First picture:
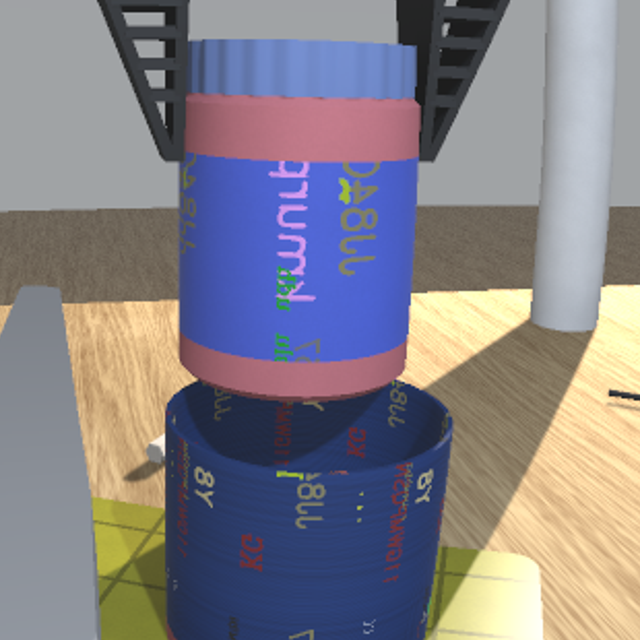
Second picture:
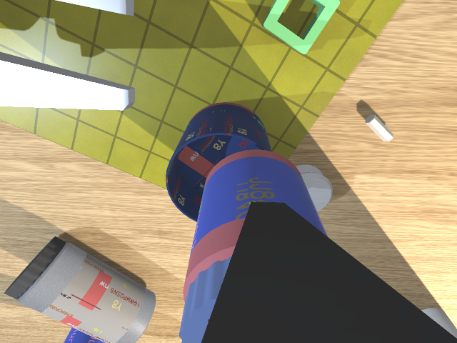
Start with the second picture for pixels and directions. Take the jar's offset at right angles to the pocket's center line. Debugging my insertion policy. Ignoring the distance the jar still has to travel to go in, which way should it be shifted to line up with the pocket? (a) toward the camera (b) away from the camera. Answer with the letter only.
a
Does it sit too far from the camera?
Yes.
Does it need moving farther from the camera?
No.
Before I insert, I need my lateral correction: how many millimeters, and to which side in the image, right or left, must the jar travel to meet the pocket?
19 mm, left
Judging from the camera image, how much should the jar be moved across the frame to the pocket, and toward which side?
19 mm toward the left
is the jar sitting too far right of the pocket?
yes
